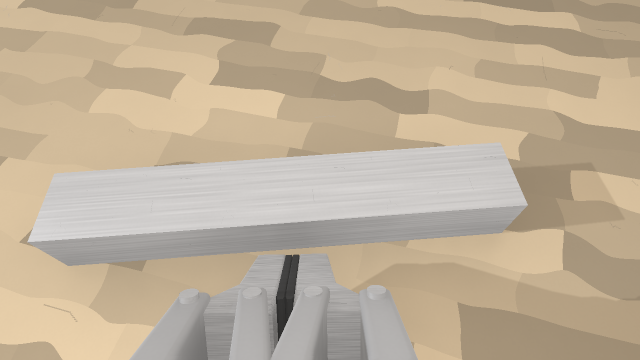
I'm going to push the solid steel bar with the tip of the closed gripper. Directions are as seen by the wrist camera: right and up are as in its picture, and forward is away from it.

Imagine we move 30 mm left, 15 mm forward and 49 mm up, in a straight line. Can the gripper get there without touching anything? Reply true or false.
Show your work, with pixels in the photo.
Path of the gripper's tip: (294, 288) to (215, 141)
Height above the table: 14 mm to 29 mm
After 18 mm, a finger hits the solid steel bar at (234, 226).
Answer: false

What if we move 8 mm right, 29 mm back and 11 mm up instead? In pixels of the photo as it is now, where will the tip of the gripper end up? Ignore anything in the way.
(318, 280)
